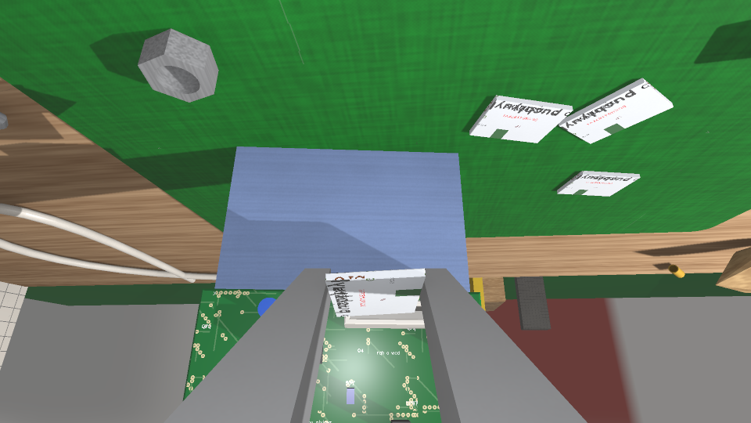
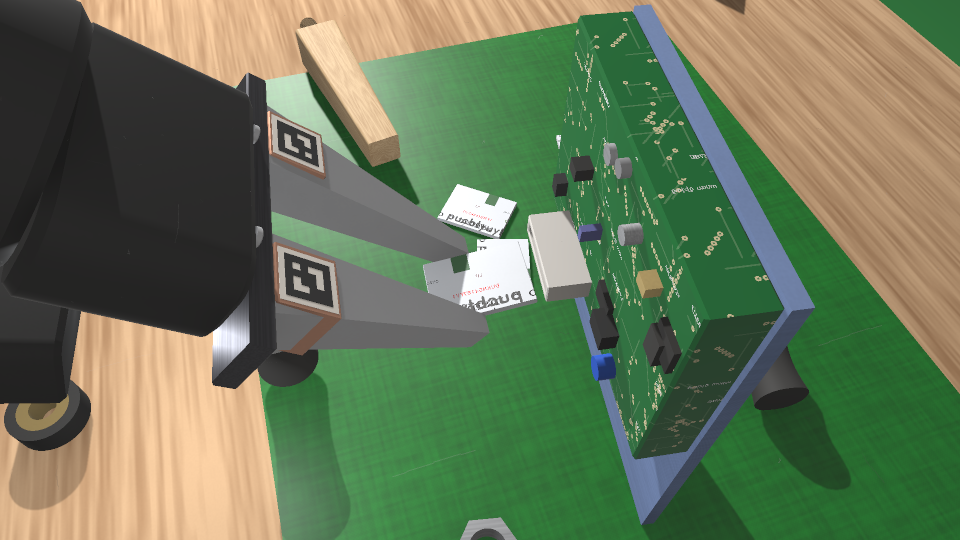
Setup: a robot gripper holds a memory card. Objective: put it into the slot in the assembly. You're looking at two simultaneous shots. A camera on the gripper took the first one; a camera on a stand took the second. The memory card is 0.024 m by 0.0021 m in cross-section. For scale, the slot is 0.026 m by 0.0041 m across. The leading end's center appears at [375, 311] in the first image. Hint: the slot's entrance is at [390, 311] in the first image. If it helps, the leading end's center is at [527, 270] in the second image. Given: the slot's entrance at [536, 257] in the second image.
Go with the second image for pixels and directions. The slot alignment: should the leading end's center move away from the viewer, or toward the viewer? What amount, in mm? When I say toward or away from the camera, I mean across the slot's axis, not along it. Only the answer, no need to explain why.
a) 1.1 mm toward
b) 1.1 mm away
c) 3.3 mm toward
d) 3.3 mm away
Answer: d
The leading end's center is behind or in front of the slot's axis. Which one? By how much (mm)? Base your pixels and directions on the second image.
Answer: 3.3 mm in front
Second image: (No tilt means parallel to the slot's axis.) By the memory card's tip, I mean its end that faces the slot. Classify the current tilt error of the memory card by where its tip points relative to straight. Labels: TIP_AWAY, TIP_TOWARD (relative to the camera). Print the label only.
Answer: TIP_TOWARD
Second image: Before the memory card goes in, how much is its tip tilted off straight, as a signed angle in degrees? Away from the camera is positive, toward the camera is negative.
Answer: -5°
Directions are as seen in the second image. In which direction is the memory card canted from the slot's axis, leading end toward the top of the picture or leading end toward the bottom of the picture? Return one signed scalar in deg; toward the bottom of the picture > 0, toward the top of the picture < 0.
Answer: -7
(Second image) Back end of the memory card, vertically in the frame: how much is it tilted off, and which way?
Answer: 7°, down
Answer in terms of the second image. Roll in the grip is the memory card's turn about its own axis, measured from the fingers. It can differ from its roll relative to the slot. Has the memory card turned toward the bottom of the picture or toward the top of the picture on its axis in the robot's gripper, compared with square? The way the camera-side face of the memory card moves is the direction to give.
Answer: up
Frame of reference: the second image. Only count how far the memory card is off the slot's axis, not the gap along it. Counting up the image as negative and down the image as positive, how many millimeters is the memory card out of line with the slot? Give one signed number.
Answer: +3.8 mm
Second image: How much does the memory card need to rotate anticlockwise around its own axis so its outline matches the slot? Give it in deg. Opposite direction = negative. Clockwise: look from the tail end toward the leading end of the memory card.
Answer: -3
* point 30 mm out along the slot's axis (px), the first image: [401, 296]
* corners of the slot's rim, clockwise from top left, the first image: [350, 304], [430, 305], [431, 319], [349, 318]
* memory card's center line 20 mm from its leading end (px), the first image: [375, 290]
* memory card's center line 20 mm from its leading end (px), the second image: [466, 286]
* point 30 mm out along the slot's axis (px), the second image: [443, 268]
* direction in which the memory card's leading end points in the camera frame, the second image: [0.97, -0.24, 0.02]
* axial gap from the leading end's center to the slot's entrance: 4.0 mm
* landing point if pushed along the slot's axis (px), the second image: [540, 269]
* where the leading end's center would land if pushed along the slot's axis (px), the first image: [374, 313]
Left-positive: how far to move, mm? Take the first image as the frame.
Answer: -5.1 mm
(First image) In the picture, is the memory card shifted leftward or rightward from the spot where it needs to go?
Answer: It's shifted leftward.
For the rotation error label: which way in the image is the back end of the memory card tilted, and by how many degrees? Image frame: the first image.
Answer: Left, 3°
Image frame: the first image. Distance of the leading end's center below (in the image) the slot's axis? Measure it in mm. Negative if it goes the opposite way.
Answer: 0.4
